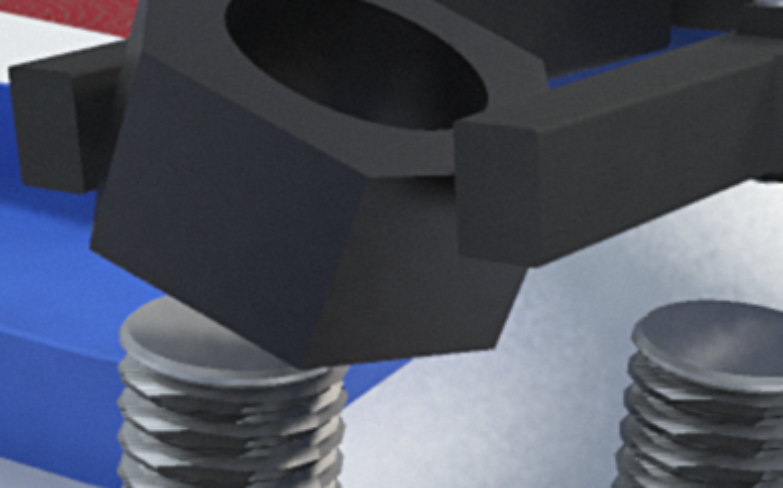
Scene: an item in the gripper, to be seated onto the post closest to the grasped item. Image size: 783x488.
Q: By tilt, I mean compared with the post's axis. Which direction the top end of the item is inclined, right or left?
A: It is inclined to the right.

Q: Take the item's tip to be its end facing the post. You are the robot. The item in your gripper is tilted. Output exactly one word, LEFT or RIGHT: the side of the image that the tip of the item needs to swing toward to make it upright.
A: RIGHT

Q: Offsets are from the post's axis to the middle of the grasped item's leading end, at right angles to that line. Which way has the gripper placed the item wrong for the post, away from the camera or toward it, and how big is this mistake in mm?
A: Toward the camera, 9 mm.

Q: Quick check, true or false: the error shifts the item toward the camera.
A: True

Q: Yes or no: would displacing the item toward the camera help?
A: No

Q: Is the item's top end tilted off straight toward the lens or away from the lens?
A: Toward the lens, 10.9 degrees.

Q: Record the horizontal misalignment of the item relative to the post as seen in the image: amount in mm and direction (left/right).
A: 6 mm right

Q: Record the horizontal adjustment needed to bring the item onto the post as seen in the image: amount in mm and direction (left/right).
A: 6 mm left

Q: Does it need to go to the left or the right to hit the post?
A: left
